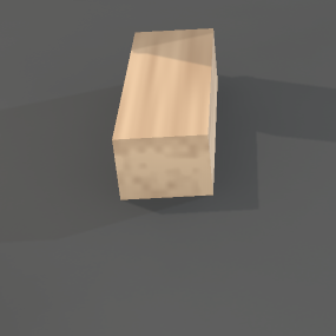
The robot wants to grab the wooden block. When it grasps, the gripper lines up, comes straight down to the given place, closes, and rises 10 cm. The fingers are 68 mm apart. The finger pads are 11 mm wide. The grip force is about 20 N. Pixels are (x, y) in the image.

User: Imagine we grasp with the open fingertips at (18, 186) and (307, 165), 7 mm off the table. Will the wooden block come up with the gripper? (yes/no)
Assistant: yes
